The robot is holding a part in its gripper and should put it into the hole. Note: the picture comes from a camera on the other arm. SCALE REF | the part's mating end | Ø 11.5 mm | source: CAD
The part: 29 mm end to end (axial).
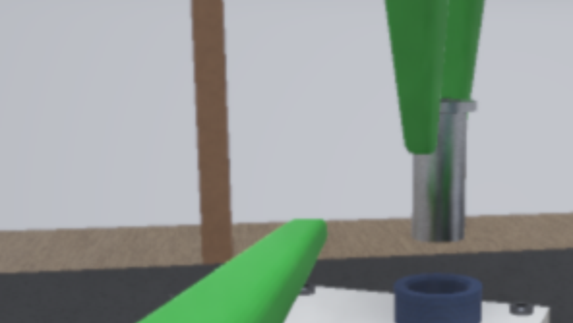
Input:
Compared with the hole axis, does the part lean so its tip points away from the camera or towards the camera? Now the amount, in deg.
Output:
Away, 0.1°
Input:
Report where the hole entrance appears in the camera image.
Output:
(438, 284)
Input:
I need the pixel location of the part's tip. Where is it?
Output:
(438, 236)
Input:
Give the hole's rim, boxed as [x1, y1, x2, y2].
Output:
[407, 276, 469, 293]
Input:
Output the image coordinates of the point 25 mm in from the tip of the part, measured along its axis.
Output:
(439, 121)
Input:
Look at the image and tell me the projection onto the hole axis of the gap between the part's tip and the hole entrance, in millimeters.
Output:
10.7 mm
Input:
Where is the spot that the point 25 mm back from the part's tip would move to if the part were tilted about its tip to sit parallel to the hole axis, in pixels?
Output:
(439, 121)
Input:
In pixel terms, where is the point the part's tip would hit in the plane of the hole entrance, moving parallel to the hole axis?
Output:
(437, 284)
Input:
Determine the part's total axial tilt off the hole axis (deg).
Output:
0.1°
